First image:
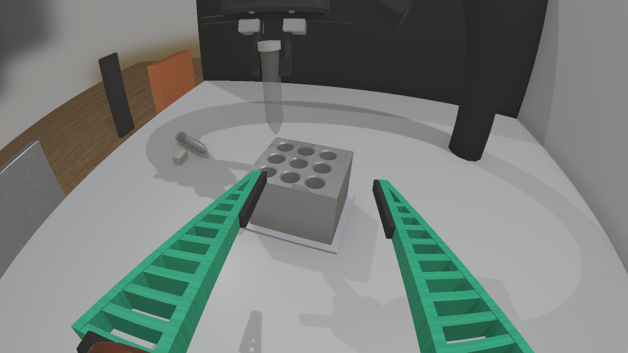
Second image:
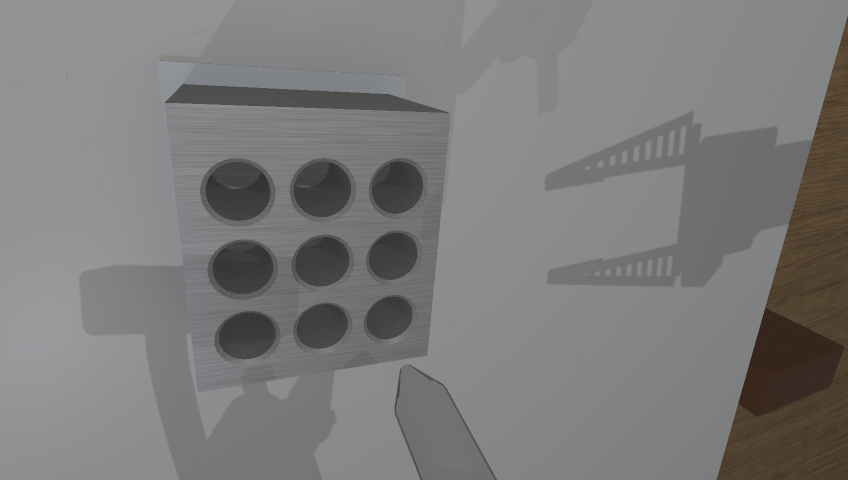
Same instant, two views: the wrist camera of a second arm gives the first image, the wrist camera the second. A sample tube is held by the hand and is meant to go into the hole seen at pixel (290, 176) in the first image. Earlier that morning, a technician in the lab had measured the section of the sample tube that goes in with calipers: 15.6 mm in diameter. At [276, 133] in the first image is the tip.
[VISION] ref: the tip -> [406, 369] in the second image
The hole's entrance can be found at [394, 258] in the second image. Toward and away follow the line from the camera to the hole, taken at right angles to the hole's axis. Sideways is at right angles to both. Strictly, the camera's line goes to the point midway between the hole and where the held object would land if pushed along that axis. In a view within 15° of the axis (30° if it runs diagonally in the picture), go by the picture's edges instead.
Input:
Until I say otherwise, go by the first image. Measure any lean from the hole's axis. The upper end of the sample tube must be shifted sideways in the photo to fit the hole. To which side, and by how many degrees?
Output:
Right, 3°
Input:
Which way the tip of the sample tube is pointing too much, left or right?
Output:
It points too much to the right.
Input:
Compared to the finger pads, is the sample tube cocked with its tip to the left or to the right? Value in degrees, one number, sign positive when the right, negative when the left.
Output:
3
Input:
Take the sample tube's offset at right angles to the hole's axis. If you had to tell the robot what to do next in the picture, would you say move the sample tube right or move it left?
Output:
I'd say move it right.
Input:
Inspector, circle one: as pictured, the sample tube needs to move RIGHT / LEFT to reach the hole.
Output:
Right
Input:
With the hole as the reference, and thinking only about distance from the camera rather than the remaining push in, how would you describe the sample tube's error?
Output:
Further from the camera than the target
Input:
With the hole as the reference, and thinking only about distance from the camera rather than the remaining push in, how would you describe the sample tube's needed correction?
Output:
Closer to the camera
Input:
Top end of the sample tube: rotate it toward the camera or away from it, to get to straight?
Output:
Toward
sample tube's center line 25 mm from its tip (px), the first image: [273, 109]
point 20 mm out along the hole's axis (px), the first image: [290, 159]
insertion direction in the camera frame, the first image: [-0.04, 0.79, 0.61]
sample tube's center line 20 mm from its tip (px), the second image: [429, 419]
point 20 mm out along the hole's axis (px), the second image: [414, 282]
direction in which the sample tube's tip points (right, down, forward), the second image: [-0.32, -0.42, 0.85]
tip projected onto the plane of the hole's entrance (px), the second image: [369, 303]
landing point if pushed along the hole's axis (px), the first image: [277, 168]
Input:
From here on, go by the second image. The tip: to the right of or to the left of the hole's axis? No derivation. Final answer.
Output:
left
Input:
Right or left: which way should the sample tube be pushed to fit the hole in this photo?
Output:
It should be pushed to the right.
